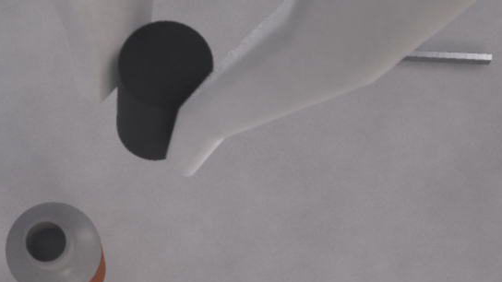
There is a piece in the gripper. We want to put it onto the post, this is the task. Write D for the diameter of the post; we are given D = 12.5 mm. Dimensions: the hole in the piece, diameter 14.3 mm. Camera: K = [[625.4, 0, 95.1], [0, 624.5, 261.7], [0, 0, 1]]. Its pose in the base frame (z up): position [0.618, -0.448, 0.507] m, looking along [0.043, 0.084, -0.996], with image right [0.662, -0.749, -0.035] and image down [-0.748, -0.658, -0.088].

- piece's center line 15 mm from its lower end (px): (159, 96)
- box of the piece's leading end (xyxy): [116, 88, 193, 160]
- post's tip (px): (45, 241)
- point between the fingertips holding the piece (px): (157, 102)
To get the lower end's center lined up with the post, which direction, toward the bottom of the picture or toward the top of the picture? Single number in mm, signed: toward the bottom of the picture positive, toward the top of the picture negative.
27
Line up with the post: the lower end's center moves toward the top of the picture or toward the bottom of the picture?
down
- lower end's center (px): (154, 124)
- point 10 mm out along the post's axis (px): (41, 236)
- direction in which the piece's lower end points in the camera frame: [0.02, 0.18, 0.98]
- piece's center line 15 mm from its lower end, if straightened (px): (159, 102)
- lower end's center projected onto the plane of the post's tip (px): (152, 135)
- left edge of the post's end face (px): (21, 241)
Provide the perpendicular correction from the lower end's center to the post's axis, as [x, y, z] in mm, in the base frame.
[-38.1, 2.3, 0.0]
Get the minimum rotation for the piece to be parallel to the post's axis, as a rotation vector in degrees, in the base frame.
[3, -5, 0]
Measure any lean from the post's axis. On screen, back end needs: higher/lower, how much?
Lower, 5.6°
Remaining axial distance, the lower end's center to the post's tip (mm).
Can't tell exactly from nearly end-on: about 0 to 14 mm. A look from the side would help.
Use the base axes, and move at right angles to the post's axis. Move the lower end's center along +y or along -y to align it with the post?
+y
